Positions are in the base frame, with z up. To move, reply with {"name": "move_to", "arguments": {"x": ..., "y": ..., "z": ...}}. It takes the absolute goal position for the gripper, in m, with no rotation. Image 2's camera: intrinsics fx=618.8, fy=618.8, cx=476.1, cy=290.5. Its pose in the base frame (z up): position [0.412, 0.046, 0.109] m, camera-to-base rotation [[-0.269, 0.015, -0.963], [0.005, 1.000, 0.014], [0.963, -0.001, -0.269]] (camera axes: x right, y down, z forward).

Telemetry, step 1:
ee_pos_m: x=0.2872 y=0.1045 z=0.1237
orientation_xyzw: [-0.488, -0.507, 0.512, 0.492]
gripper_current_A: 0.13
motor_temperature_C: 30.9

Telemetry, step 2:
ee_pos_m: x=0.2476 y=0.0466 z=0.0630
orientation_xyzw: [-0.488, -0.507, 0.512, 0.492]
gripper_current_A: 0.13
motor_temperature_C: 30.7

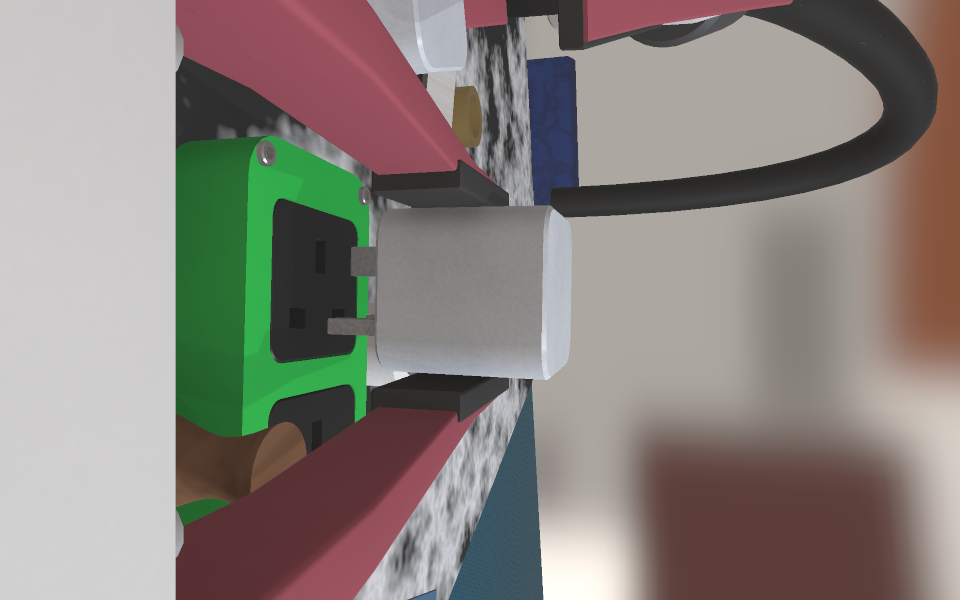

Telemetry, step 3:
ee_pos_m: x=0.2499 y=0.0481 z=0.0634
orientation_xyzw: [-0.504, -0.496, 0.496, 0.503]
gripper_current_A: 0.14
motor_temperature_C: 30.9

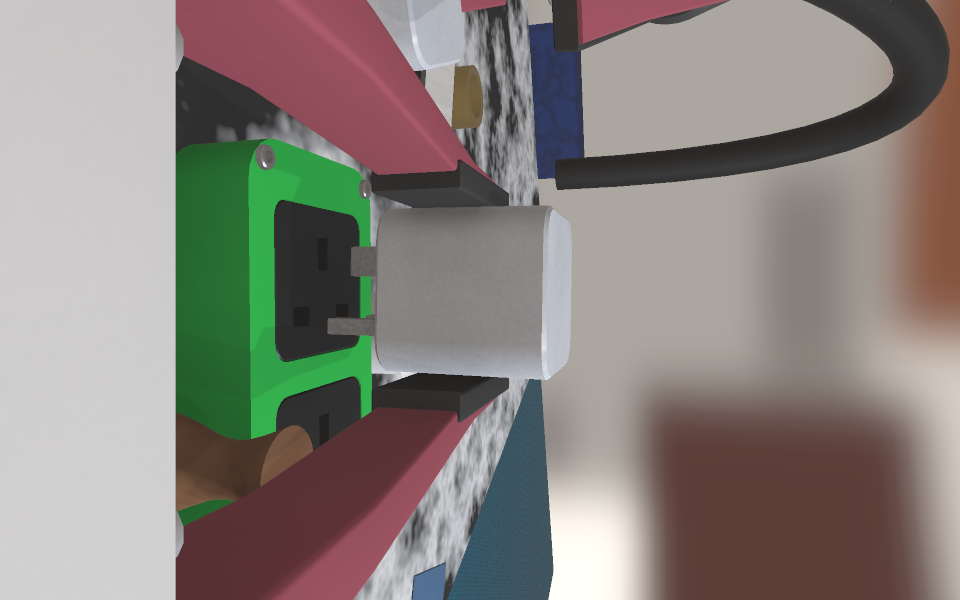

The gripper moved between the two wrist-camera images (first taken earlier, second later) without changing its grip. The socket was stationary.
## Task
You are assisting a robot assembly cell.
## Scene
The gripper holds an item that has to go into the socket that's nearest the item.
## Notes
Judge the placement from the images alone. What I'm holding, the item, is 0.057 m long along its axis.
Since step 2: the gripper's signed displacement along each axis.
x=0.0023 y=0.0015 z=0.0004
